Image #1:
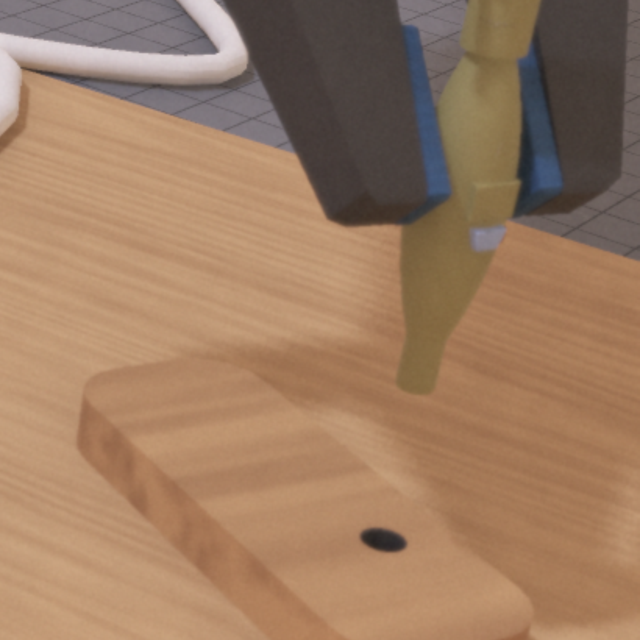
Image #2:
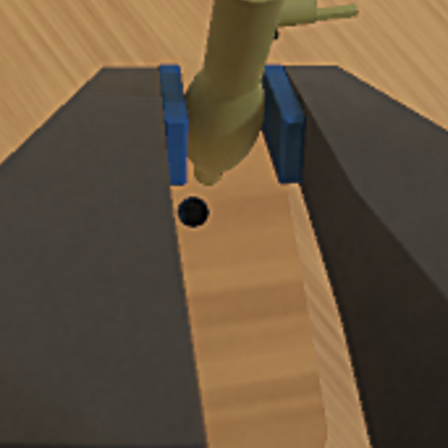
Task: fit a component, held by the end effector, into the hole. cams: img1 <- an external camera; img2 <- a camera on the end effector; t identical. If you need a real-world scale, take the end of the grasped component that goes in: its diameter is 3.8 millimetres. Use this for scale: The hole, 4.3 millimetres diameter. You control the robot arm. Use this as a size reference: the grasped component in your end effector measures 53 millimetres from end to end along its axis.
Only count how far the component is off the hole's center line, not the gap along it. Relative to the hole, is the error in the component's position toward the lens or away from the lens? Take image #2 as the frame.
Away from the lens
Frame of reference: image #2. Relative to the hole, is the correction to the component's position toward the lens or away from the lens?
Toward the lens
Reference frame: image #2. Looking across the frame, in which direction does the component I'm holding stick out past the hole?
To the right.
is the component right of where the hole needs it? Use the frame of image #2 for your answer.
yes
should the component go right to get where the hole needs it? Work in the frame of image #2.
no
